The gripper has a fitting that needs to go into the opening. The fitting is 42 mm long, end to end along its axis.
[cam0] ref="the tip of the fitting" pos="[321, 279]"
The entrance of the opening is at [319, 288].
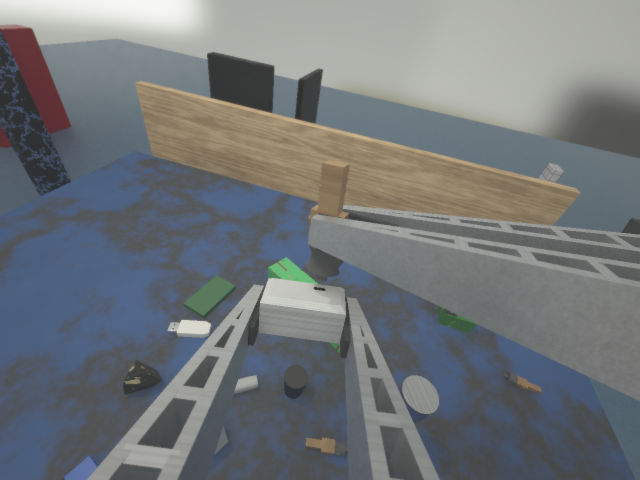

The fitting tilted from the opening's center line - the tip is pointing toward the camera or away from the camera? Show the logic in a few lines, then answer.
If it were straight, the fitting would be seen about 56° from end-on
It's seen about 54° from end-on
Its back end leans 56 - 54 = 2° toward the camera, so its tip points away from the camera
=> away

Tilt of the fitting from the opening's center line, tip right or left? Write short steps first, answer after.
Tip at [321, 279]
30 mm back along its center line: [331, 202]
If it were straight, that would be at [334, 202]
The difference has a component of 2.7 px left
At about 3.13 px/mm, that's 2.7 / 3.13 = 0.9 mm
Its back end leans asin(0.9 / 30) = 2° that way, so its tip points right
=> right

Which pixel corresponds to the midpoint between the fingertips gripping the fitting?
[318, 222]

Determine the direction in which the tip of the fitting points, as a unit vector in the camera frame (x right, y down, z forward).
[-0.09, 0.87, 0.49]

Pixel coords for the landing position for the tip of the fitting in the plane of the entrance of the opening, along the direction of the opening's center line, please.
[319, 288]

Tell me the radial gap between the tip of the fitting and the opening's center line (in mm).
0.0 mm
